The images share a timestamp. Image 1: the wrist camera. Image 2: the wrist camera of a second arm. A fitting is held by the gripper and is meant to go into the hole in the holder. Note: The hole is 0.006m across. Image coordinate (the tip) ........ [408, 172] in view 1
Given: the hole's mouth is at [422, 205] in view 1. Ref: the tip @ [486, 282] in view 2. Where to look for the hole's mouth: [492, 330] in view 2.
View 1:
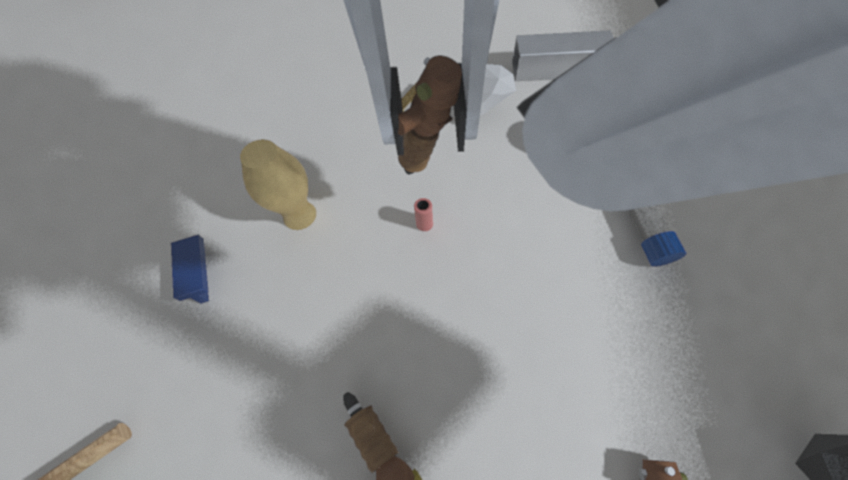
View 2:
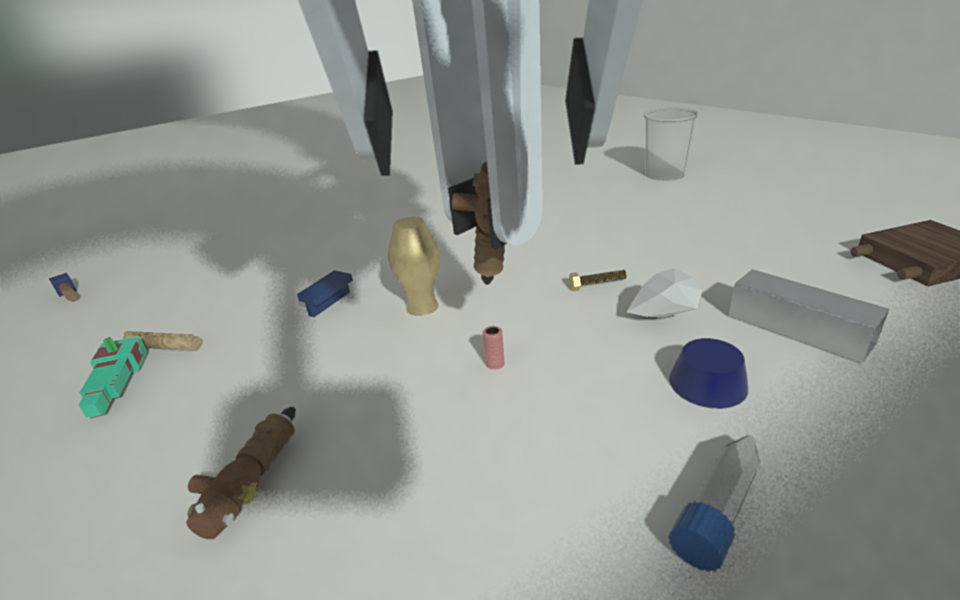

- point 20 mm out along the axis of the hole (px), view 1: [420, 181]
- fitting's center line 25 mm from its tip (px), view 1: [420, 137]
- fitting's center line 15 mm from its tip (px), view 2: [489, 257]
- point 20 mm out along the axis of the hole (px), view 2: [489, 293]
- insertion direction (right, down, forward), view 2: [0.08, 0.86, 0.51]
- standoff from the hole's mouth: 0.0216 m
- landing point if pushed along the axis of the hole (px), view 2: [490, 323]
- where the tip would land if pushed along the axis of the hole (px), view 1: [412, 199]

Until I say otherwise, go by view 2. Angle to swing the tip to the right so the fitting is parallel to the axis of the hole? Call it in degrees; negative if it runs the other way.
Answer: 7

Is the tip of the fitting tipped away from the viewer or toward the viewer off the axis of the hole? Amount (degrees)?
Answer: 15° away

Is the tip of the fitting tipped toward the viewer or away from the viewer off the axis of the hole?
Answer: away

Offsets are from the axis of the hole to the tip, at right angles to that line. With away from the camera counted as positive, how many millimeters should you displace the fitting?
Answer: -6.6 mm

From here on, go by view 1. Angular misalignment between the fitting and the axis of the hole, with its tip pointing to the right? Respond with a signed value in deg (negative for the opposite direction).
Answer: -16

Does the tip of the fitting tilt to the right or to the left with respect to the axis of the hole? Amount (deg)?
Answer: 16° left

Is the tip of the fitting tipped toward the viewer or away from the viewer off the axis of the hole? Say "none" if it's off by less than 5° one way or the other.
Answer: away

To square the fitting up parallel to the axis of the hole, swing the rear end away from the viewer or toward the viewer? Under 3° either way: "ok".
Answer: away
